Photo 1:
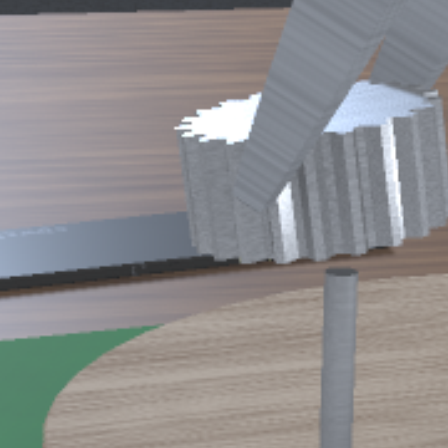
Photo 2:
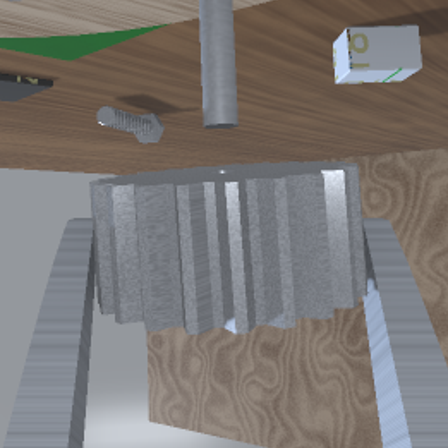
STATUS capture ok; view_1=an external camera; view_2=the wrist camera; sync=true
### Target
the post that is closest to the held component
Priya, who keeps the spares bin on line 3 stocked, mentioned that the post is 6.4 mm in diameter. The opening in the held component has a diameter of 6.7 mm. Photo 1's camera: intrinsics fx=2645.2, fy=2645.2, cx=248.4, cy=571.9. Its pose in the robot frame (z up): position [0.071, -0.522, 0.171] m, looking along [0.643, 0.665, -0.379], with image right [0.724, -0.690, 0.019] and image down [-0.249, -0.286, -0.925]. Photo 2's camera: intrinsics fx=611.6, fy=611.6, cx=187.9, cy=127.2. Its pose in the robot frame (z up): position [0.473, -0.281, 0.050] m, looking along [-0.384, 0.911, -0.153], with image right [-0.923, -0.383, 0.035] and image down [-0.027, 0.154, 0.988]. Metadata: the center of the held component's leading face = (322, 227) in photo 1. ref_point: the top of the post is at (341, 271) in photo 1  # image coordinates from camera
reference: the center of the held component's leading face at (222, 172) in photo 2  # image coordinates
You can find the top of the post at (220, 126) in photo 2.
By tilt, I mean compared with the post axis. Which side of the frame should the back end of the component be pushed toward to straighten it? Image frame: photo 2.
Left
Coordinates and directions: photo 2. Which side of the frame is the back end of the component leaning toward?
Right
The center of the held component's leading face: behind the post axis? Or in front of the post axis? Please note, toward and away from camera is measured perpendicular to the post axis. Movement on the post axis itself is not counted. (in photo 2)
behind
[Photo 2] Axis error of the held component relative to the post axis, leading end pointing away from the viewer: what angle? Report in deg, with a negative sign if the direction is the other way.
-8
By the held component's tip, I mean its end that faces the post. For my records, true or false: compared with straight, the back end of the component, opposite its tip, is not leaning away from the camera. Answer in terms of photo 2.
False
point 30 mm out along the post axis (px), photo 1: (346, 116)
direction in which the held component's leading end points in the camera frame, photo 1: [0.13, 0.93, 0.35]
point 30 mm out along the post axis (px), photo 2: (228, 292)
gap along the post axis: 8.1 mm
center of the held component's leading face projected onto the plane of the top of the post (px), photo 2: (220, 129)
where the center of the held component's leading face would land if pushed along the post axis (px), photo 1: (320, 268)
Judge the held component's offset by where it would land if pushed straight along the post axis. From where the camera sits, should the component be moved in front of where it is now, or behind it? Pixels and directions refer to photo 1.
in front
